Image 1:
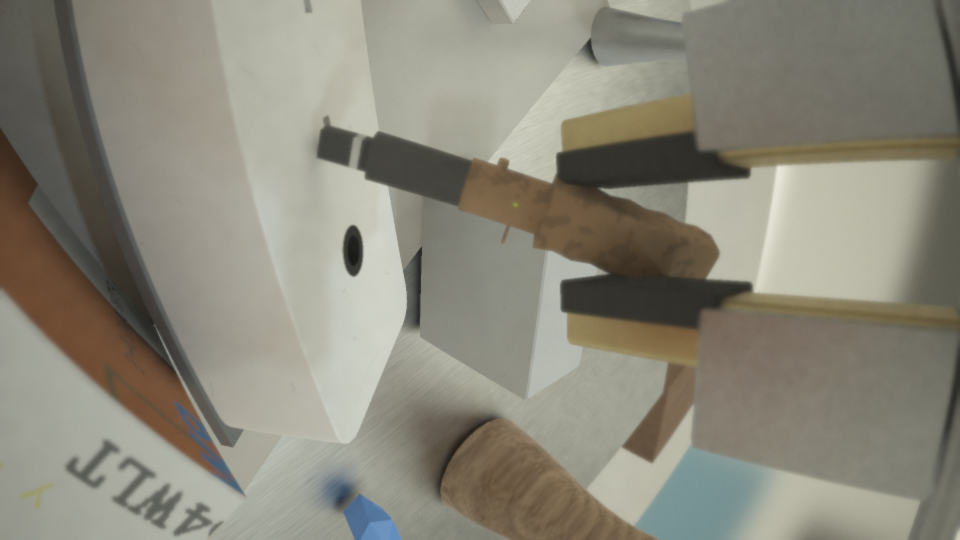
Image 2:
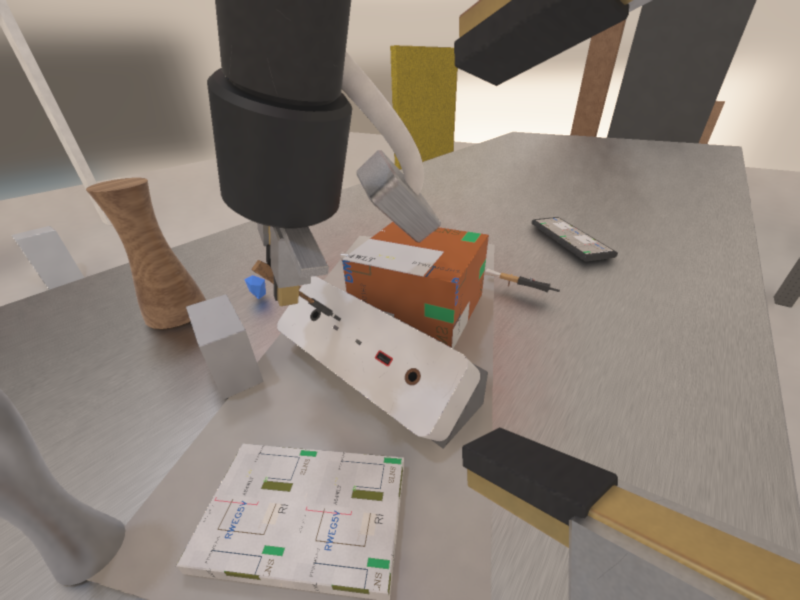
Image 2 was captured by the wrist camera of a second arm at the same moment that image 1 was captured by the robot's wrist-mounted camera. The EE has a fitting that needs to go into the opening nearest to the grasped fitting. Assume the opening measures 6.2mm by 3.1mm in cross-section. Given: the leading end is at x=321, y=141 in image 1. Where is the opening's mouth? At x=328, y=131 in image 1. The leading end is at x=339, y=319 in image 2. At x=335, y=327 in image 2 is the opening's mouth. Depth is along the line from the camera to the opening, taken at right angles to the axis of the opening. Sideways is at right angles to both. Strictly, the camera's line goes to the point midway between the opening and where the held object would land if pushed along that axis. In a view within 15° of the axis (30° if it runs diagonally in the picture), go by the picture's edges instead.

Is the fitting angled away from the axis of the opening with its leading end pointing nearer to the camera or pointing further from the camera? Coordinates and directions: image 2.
nearer
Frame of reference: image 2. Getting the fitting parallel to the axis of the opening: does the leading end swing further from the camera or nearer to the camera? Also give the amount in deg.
further, 21°
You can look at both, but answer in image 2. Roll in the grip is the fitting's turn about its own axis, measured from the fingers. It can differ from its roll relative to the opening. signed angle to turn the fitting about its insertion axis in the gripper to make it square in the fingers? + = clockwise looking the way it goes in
+30°
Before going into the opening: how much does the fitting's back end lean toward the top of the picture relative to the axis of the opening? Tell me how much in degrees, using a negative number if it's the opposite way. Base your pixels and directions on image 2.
1
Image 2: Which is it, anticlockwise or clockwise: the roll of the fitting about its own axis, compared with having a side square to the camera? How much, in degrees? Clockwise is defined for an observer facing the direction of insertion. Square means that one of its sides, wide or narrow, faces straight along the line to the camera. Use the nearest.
Unclear from this view: probably between 21° clockwise and 22° anticlockwise. I'd look again from closer, or from another side.
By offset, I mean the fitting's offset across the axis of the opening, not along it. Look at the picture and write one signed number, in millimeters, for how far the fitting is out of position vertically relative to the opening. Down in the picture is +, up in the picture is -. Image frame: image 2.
-7.3 mm
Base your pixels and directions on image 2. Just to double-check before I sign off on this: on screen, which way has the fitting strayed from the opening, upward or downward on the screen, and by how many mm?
Upward, 7.3 mm
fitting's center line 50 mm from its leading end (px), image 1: x=575, y=220
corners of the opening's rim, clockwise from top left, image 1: x=322, y=118, x=329, y=114, x=334, y=143, x=328, y=147
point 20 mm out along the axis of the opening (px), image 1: x=422, y=121
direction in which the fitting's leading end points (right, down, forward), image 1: [-0.95, -0.31, -0.03]
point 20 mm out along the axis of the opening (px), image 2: x=320, y=318
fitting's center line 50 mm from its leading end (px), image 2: x=288, y=286
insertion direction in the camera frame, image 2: [0.43, 0.41, 0.80]
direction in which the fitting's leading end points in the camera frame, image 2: [0.66, 0.52, 0.54]
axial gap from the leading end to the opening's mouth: 1.7 mm
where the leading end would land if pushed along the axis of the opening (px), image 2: x=340, y=320
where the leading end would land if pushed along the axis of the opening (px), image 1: x=313, y=142
